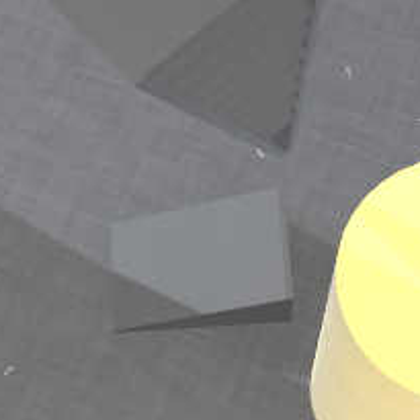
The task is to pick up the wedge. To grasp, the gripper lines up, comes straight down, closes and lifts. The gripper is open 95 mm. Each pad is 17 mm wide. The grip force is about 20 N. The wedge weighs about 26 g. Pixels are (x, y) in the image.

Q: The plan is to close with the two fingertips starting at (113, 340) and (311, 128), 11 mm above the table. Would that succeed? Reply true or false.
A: false
